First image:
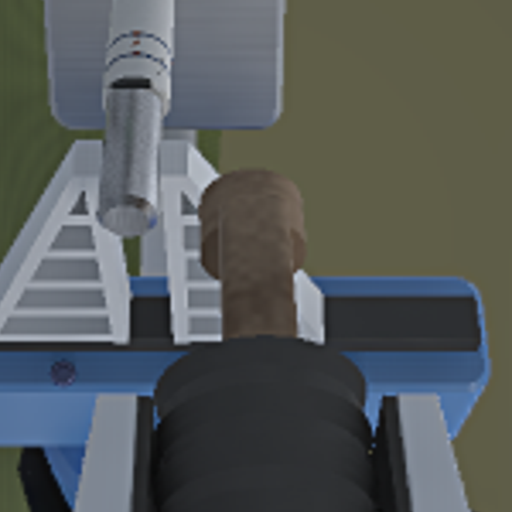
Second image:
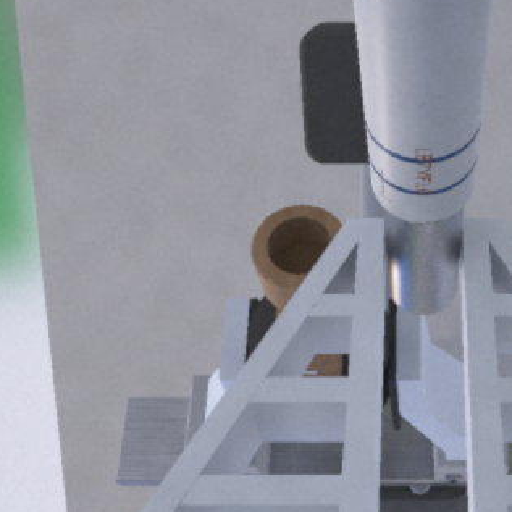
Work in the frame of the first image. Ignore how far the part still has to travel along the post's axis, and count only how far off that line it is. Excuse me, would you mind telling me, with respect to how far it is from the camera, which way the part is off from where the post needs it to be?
Too near the camera
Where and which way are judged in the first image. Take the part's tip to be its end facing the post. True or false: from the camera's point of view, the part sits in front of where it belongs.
True
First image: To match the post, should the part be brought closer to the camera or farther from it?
Farther
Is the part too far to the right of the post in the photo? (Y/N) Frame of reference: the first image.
Y
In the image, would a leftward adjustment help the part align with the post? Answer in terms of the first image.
Yes
